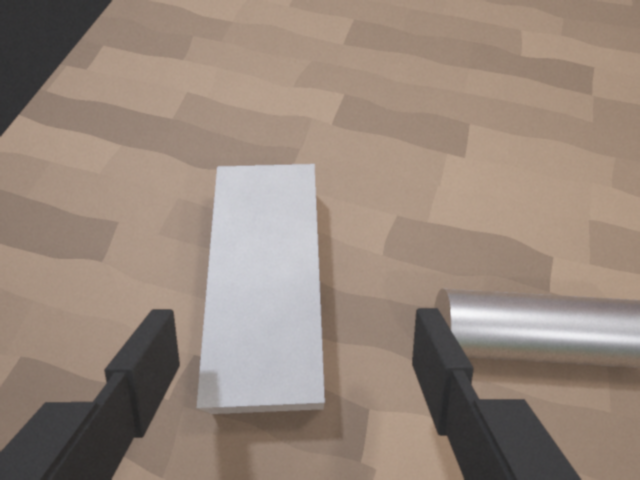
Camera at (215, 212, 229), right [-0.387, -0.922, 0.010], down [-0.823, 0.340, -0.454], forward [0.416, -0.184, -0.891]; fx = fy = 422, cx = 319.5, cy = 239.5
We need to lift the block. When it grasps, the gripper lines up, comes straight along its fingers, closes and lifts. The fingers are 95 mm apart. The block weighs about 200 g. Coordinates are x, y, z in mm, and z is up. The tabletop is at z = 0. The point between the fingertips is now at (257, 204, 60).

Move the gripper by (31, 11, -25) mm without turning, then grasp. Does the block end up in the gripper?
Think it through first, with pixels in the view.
Open fingertips: (154, 299) and (352, 298)
Their height above the table: 35 mm
Way in: clear.
The fingers overlap it by 6 mm from their tips.
Width at the pads: 55 mm
Once gripped, the pads press on it head-on.
Weight: about 200 g
Center of mass: (266, 280)
The pads can hold that.
Answer: Yes.

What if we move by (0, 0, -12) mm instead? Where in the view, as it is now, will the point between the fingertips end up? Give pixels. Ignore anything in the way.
(297, 344)

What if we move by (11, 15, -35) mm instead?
(262, 347)

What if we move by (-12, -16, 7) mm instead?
(344, 346)

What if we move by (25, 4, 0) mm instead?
(266, 287)
